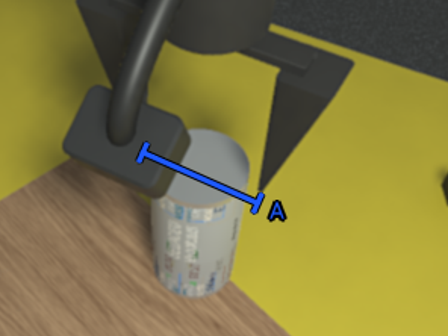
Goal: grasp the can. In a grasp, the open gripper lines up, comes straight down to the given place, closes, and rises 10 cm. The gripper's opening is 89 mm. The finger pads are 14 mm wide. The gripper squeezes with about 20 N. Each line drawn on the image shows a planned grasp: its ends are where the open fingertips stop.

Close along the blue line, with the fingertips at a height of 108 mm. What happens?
It's held firmly, and lifts cleanly.
